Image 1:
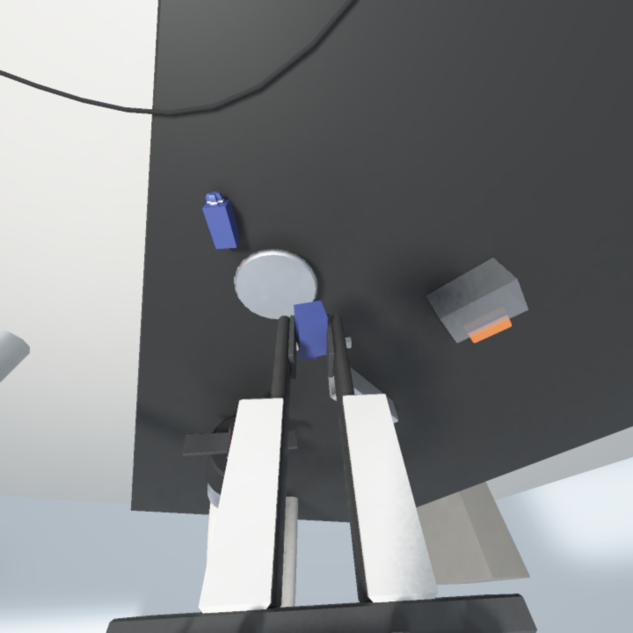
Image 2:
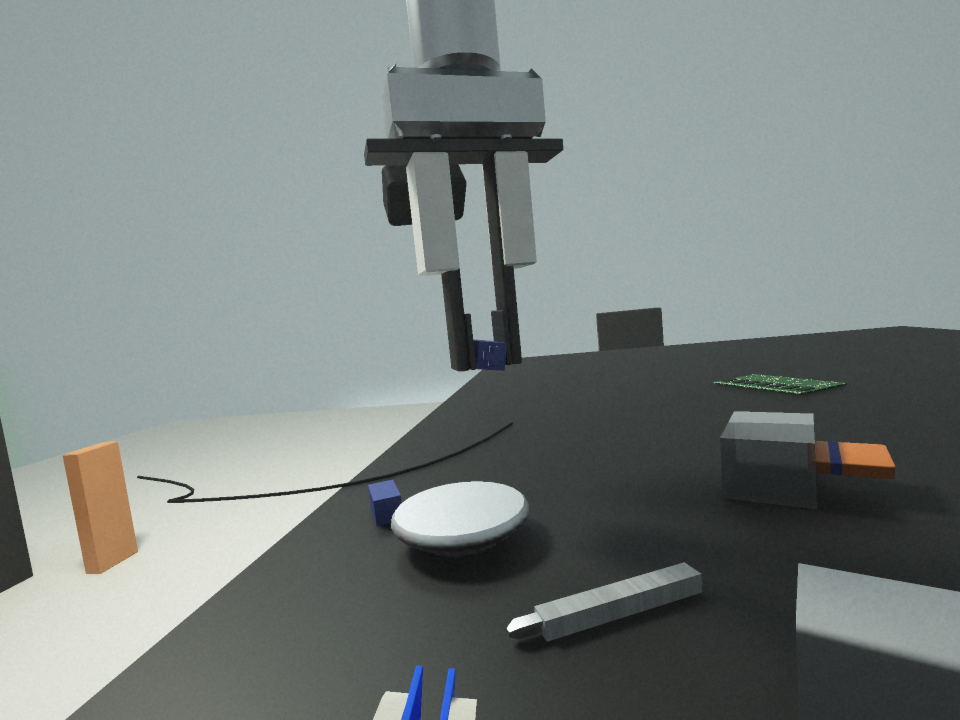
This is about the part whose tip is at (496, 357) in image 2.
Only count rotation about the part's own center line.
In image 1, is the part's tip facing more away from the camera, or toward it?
away
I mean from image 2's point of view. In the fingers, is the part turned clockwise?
yes
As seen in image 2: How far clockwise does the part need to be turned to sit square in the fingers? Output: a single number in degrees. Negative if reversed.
-11
